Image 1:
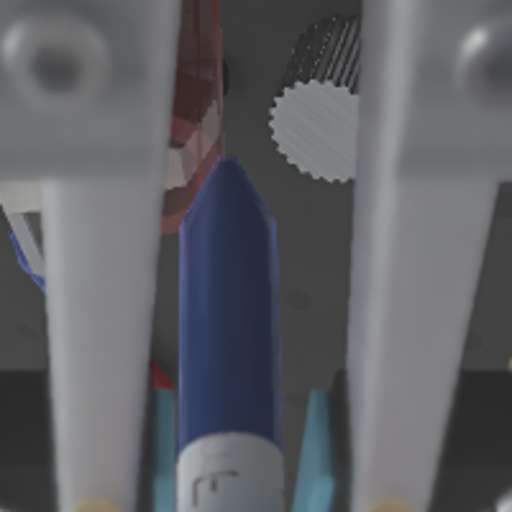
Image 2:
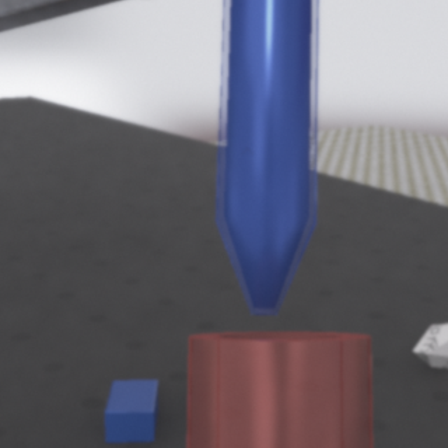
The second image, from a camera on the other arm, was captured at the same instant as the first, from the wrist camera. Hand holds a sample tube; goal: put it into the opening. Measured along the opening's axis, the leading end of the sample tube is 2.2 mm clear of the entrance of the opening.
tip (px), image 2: (264, 314)
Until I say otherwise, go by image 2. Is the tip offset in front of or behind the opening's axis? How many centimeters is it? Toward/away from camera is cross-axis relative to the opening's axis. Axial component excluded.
behind, 1.14 cm
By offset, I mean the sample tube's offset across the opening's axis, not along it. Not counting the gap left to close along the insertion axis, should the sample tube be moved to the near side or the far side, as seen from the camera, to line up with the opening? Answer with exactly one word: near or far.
near
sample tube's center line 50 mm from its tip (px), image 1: (231, 478)
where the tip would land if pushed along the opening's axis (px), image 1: (227, 151)
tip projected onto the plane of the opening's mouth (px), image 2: (264, 331)
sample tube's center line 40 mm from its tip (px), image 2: (270, 18)
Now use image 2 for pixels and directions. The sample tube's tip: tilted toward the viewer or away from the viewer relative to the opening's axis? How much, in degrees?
away, 1 degree
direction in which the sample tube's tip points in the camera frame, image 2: [-0.02, 0.99, -0.14]
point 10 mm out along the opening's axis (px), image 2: (279, 249)
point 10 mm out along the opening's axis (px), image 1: (152, 233)
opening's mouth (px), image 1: (152, 178)
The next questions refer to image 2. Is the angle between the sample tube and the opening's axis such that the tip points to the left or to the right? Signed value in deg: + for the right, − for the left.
-1
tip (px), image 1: (227, 163)
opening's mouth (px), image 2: (279, 336)
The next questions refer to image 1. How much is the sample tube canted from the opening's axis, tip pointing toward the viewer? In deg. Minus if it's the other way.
+1
